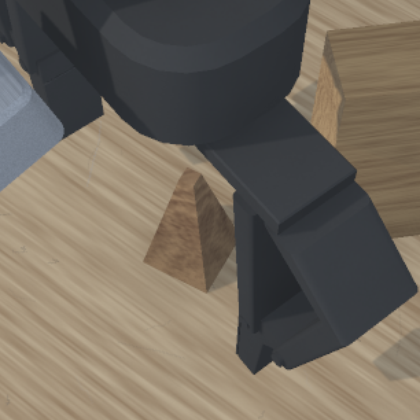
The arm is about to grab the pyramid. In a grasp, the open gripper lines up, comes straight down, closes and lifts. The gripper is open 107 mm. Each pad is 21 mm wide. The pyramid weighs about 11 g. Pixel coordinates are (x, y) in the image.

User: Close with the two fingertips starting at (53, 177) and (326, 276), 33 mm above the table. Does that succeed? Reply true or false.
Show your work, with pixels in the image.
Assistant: Way in: clear.
The fingers overlap it by 21 mm from their tips.
Width at the pads: 15 mm
Once gripped, the pads press on it about 15° from head-on.
Weight: about 11 g
Center of mass: (191, 229), 3 mm horizontally from the middle of where it's gripped
The pads can hold that.
Answer: true
